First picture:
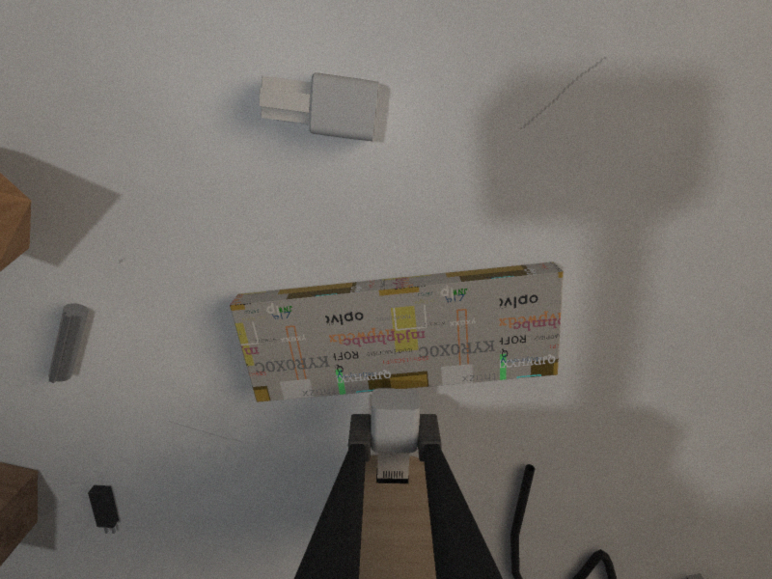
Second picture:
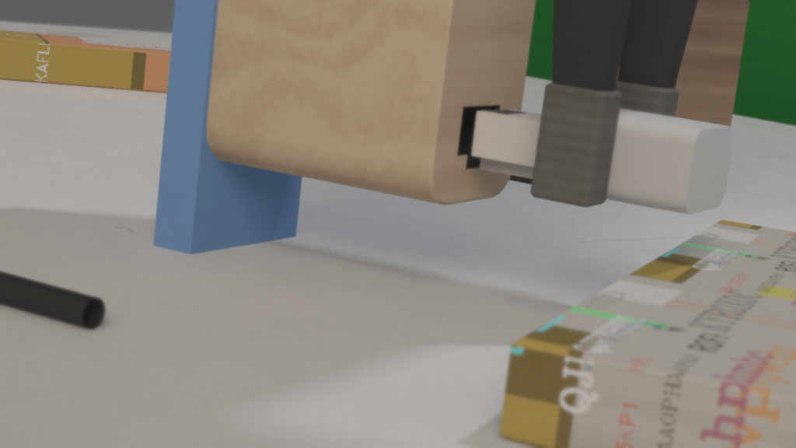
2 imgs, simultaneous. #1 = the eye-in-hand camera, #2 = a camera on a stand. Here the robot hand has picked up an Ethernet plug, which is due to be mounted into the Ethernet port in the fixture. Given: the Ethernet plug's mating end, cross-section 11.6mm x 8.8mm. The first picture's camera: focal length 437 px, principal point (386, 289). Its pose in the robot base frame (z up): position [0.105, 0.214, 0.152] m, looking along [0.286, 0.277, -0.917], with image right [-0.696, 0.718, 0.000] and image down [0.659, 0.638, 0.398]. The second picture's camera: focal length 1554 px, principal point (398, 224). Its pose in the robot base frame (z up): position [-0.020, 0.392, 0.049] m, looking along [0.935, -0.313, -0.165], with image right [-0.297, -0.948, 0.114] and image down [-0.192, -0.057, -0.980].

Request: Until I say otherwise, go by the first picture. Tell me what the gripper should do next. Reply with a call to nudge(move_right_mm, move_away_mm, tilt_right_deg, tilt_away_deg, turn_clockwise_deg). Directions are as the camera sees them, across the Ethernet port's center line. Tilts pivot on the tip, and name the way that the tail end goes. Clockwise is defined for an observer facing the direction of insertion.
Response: nudge(0.0, 0.0, 0, 0, 0)
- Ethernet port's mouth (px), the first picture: (392, 475)
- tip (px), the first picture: (392, 472)
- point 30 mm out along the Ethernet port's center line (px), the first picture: (395, 413)
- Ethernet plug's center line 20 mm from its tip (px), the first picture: (394, 431)
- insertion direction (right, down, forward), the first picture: [-0.03, 0.92, 0.40]
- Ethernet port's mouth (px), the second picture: (479, 129)
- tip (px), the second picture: (490, 131)
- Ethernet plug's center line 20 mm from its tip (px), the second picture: (614, 153)
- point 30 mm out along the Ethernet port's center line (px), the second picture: (666, 162)
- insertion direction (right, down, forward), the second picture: [-0.86, -0.18, 0.48]
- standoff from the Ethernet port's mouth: 2.0 mm
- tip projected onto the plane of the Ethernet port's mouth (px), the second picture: (479, 129)
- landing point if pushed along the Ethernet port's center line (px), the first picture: (392, 475)
